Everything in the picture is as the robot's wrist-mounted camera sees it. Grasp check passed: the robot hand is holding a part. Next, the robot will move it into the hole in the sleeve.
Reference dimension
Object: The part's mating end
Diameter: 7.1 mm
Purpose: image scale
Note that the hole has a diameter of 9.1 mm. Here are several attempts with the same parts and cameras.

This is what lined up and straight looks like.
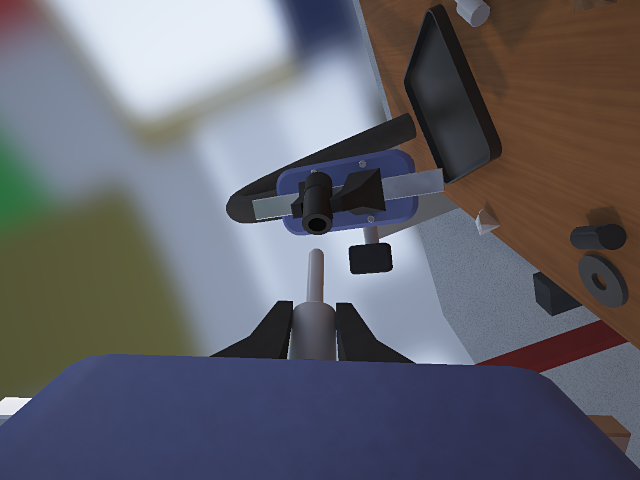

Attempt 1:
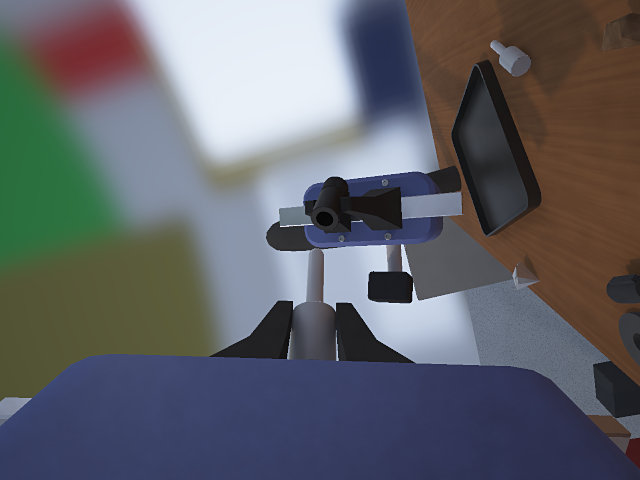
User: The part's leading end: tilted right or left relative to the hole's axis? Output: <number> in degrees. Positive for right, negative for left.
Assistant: -13

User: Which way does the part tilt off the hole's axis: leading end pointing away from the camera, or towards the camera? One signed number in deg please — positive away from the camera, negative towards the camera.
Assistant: -6

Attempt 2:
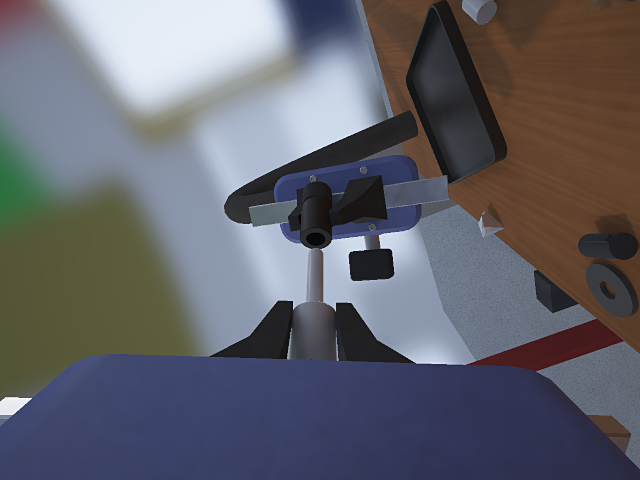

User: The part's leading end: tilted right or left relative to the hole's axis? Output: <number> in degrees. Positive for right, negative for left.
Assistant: 0

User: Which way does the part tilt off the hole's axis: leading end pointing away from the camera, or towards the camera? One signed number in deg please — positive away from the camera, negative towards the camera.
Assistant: 0

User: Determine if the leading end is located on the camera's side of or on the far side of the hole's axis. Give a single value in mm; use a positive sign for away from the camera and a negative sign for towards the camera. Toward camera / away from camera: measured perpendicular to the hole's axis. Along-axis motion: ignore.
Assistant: 1

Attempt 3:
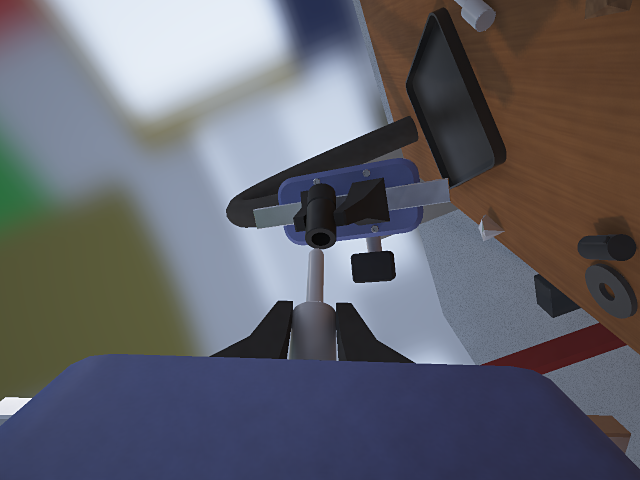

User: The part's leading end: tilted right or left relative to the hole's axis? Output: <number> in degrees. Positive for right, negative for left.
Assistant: 0

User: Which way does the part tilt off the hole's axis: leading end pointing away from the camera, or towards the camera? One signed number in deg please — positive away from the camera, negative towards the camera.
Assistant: 0

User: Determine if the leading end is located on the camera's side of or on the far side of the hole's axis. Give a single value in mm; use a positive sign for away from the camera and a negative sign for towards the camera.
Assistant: -1

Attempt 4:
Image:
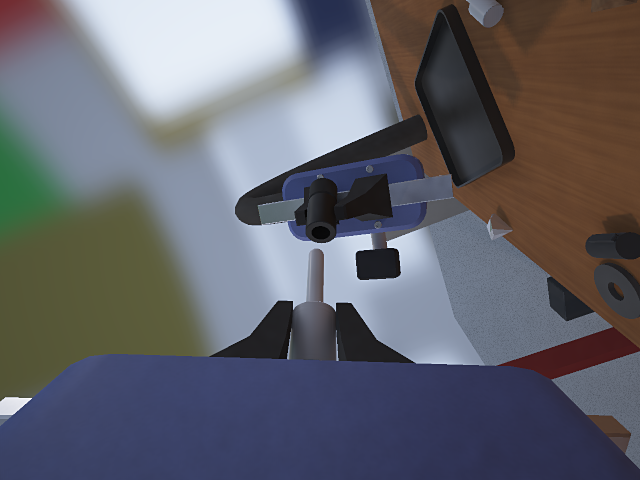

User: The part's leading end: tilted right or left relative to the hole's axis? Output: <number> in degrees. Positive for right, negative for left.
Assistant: -2

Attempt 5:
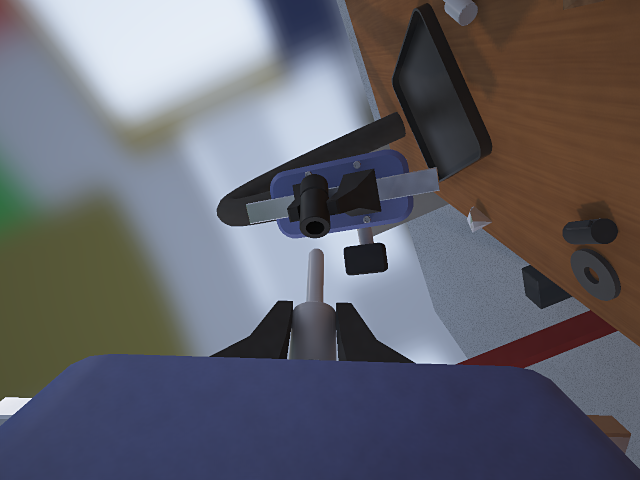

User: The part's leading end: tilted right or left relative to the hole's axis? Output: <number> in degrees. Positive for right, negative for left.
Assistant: 2

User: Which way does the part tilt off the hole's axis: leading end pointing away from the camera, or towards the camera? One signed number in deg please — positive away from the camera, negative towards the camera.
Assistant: 0

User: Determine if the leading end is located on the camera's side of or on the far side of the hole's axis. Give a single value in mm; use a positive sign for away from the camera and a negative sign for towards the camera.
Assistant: 0

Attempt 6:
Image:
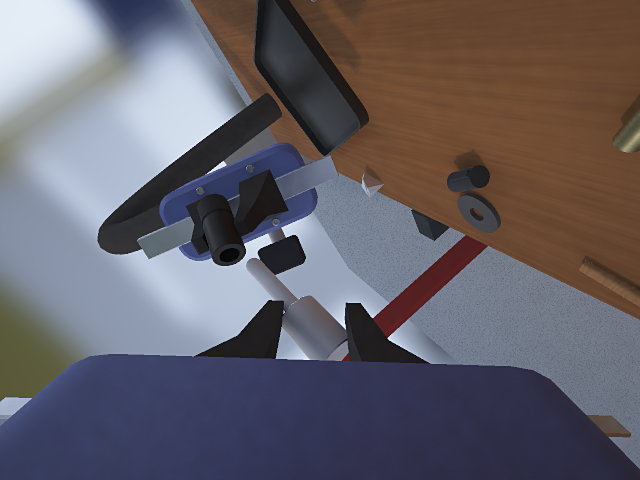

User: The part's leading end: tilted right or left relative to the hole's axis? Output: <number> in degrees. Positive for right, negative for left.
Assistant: -18

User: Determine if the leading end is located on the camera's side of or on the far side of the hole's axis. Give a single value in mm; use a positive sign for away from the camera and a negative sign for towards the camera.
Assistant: 1

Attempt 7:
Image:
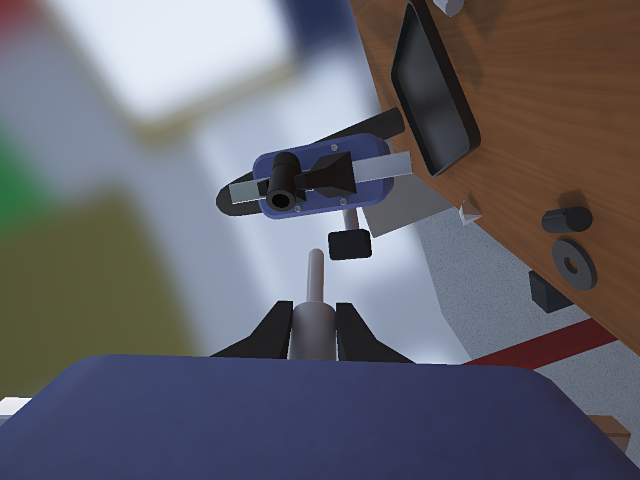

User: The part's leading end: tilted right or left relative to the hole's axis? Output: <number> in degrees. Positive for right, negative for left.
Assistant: 0

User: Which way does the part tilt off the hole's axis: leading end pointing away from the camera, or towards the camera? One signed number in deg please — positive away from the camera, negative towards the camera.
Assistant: 0

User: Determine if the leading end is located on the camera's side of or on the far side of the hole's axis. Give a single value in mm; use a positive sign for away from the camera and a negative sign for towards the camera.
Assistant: 3
